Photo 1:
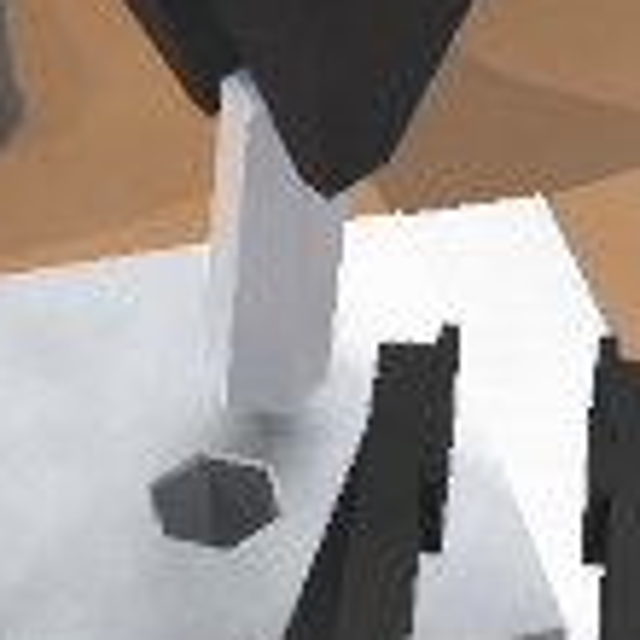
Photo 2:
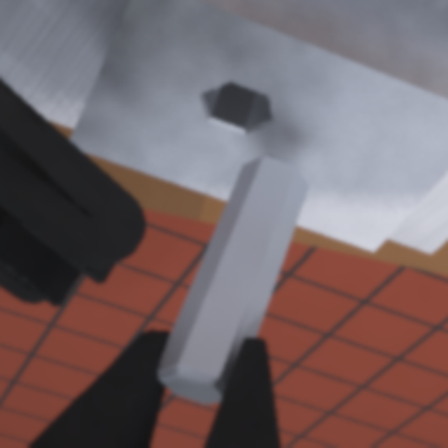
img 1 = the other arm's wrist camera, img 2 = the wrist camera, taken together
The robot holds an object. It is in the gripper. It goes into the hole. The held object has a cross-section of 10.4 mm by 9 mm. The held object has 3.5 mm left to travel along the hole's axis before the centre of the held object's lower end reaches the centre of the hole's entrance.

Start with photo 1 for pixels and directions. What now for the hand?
Swing the object's back end 6.6 degrees to the left and 4.7 degrees further from the camera, pivoting on its leading end. Turn it 11.3 degrees clockwise, as seen from its back end. Move the object 4.8 mm to the left and 10.1 mm nearer to the camera. Then guide it straight in.
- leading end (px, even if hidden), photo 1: (264, 377)
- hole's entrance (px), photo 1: (216, 498)
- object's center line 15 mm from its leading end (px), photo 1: (277, 242)
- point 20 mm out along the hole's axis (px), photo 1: (196, 305)
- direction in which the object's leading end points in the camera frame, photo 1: [-0.13, 0.71, 0.69]
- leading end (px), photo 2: (278, 171)
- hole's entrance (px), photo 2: (237, 108)
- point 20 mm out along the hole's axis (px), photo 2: (197, 234)
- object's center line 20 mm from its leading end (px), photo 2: (226, 304)
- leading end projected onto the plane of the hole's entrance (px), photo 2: (283, 151)
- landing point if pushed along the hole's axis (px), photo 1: (266, 408)

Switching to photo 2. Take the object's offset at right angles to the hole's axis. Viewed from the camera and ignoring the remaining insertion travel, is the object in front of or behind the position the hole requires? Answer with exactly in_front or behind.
behind

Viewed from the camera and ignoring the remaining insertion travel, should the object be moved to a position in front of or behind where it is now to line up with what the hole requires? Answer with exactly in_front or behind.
in_front
